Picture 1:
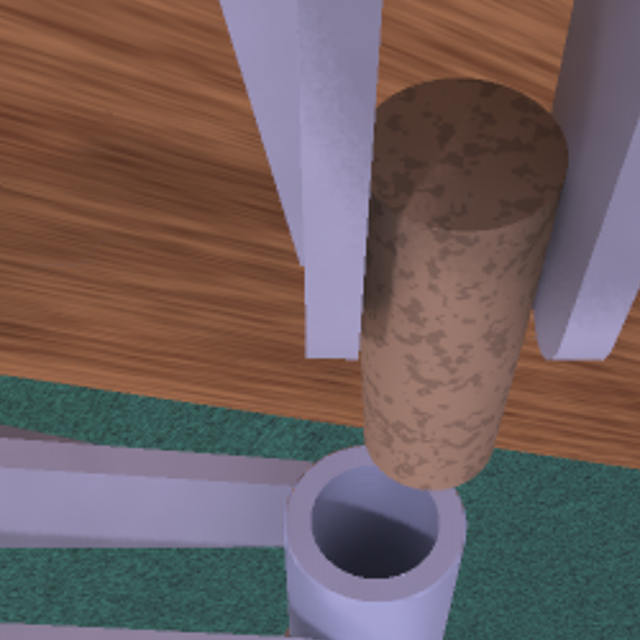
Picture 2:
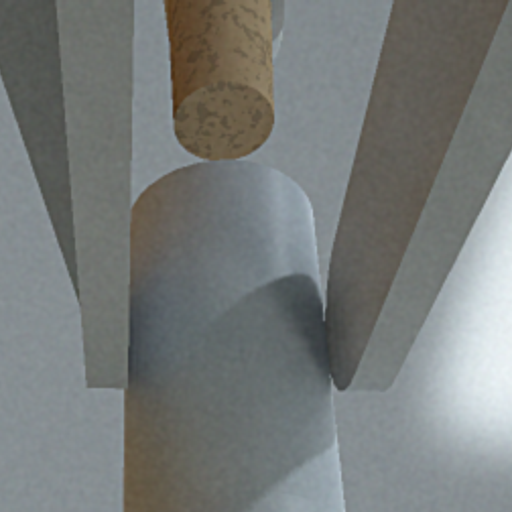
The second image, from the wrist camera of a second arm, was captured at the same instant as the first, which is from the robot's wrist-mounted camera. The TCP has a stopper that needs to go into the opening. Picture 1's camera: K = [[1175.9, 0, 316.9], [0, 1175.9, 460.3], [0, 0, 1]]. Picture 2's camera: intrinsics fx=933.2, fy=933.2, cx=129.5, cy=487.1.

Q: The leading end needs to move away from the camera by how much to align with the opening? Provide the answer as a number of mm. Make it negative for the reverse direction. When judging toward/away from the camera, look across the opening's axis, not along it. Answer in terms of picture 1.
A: +1.3
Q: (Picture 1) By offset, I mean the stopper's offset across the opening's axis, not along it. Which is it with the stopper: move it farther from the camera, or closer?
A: Move it farther from the camera, 1.3 mm.
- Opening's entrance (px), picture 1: [375, 520]
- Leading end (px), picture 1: [429, 433]
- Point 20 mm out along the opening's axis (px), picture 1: [382, 433]
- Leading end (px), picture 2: [223, 123]
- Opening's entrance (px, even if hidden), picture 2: [219, 228]
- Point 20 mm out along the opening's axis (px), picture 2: [213, 111]
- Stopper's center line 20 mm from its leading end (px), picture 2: [219, 24]
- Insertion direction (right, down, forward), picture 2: [-0.01, 0.89, -0.45]
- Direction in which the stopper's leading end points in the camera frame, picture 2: [-0.01, 0.90, -0.44]
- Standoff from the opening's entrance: 23.2 mm
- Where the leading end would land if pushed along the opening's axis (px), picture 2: [230, 254]
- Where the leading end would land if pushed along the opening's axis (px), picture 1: [414, 534]
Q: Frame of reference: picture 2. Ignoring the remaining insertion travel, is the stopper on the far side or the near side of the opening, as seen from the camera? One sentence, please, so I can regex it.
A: It is on the far side.
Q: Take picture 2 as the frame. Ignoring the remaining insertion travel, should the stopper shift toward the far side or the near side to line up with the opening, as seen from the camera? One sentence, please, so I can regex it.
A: It should shift toward the near side.
